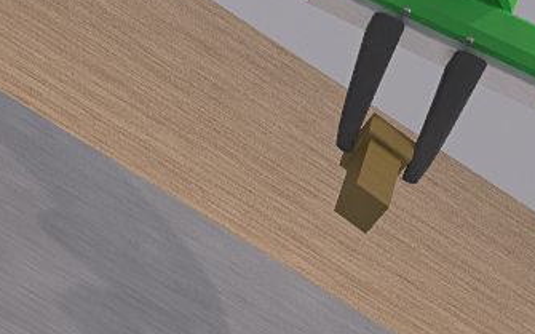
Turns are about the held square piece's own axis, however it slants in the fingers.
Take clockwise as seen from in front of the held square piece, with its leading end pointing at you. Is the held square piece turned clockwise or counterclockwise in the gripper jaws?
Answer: Clockwise

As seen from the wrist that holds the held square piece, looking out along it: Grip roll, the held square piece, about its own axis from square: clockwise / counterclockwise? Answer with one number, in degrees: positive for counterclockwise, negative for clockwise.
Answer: 12

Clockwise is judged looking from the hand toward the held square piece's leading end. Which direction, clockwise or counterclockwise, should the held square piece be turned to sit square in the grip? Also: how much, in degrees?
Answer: 12° clockwise
